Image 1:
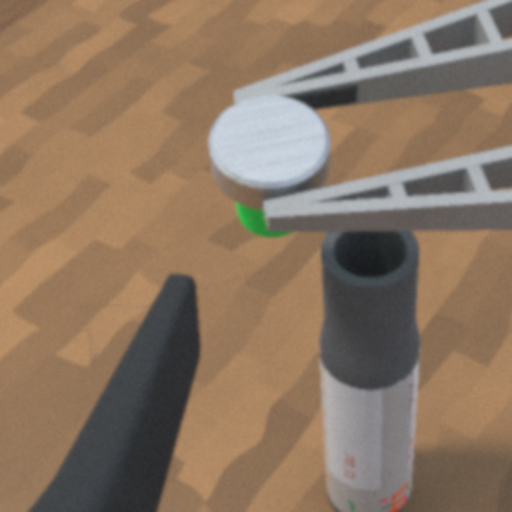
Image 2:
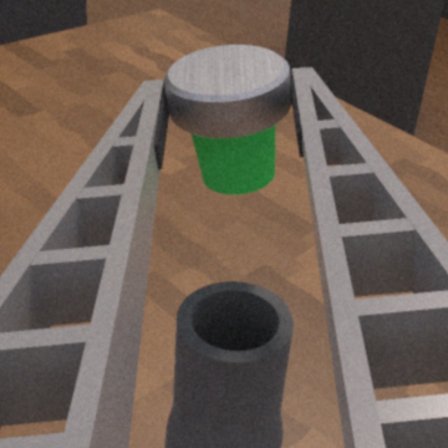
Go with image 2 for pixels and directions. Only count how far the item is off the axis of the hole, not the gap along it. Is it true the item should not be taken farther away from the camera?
Yes

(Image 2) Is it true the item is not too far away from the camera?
No

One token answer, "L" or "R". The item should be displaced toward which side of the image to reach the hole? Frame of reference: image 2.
R

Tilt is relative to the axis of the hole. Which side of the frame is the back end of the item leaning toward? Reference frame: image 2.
Left

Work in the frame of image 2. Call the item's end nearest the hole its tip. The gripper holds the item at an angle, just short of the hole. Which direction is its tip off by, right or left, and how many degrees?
Right, 10 degrees
